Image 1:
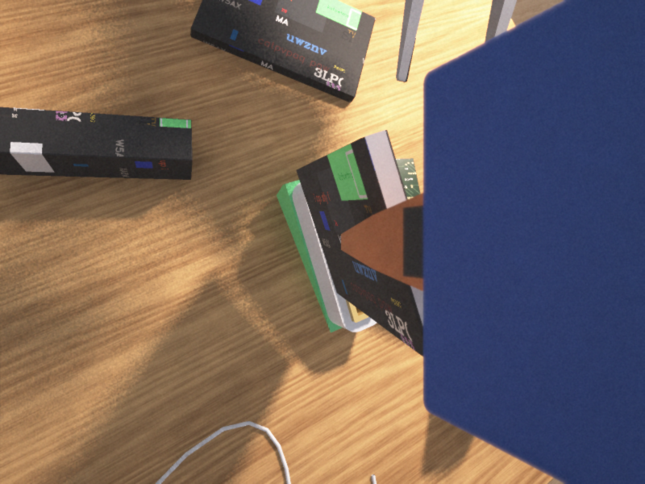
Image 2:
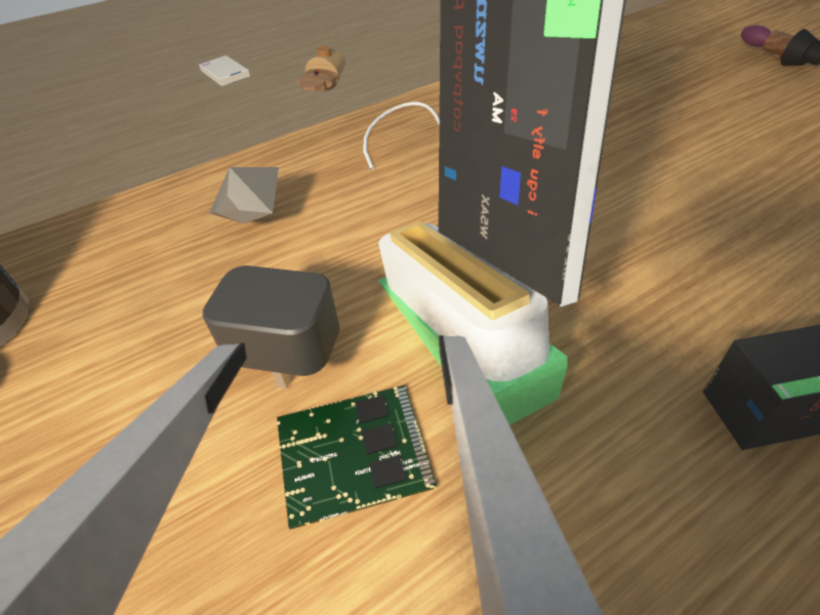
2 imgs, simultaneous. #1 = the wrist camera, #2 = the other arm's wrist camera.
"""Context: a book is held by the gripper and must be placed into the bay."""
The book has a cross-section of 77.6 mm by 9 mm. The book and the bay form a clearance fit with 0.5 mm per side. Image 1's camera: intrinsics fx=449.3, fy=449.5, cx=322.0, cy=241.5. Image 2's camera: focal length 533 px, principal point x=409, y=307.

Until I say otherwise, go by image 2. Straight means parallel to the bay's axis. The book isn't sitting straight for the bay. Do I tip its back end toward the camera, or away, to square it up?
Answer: Toward
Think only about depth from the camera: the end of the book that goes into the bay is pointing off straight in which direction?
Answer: Toward the camera
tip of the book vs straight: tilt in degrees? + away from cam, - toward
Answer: -4.9°
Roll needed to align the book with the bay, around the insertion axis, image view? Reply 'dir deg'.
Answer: cw 1.7
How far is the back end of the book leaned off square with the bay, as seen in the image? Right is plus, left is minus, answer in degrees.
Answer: 8.8°
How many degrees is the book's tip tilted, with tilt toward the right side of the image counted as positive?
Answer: -8.8°
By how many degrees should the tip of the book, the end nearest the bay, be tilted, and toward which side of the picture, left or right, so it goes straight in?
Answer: 8.8° to the right
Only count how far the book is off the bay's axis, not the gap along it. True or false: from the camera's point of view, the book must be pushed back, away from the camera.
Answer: True
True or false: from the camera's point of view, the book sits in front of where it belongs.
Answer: True
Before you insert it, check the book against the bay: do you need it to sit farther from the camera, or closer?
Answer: Farther
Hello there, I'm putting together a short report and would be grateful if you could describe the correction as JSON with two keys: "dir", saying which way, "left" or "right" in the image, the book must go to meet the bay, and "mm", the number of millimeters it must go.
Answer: {"dir": "left", "mm": 19}
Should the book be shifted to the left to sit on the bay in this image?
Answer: Yes
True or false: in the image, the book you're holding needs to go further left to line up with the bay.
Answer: True
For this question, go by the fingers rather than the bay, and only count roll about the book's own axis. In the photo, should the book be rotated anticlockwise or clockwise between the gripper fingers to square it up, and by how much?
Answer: It should be rotated 20.6° clockwise between the fingers.
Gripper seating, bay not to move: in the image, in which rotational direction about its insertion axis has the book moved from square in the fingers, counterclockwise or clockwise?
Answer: Counterclockwise
